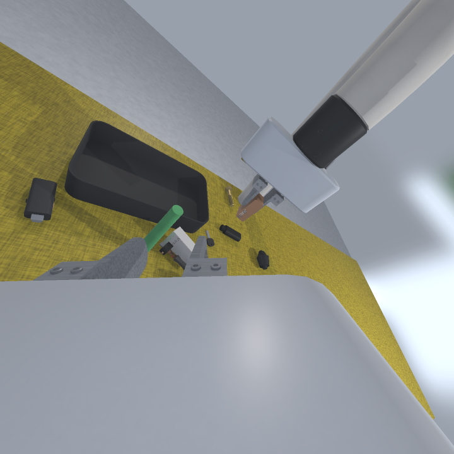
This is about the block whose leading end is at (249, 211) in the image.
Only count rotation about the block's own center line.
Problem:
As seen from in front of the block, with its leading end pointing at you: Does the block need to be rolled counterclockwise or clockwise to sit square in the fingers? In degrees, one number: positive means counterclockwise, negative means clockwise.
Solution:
4
